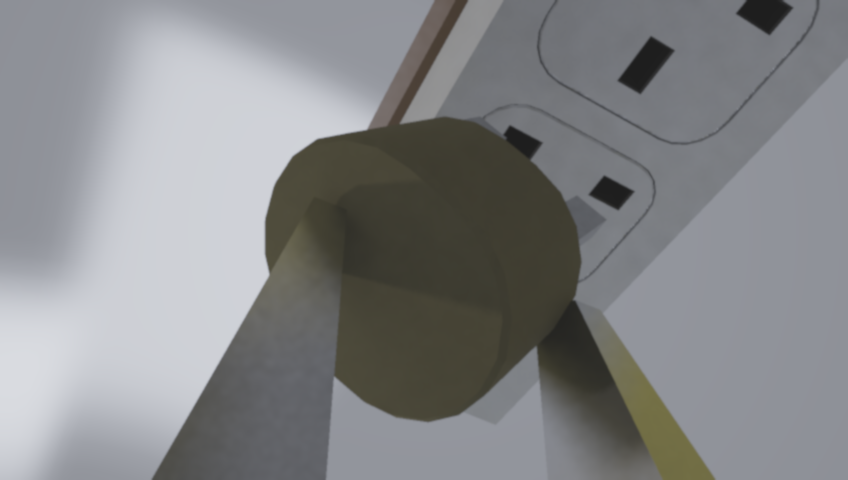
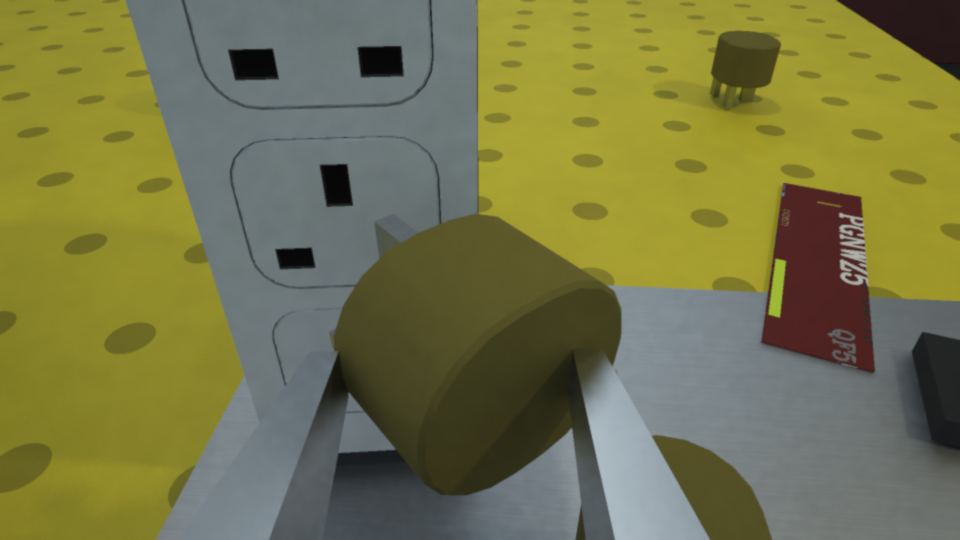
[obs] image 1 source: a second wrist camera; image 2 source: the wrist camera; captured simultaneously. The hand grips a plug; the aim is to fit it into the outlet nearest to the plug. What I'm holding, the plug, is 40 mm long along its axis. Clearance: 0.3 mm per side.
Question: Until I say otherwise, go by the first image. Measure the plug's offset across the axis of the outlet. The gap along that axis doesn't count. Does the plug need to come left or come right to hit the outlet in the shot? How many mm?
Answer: Right, 6.3 mm
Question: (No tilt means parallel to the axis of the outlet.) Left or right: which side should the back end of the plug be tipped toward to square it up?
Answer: Right
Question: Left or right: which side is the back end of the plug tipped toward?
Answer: Left
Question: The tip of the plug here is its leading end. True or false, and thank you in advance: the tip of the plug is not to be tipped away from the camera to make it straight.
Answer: True
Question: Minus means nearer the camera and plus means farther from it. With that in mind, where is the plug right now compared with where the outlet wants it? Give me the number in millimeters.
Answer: -8.4 mm
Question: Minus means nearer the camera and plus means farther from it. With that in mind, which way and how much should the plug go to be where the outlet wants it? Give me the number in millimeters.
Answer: +8.4 mm
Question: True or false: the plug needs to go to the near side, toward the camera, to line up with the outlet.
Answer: False
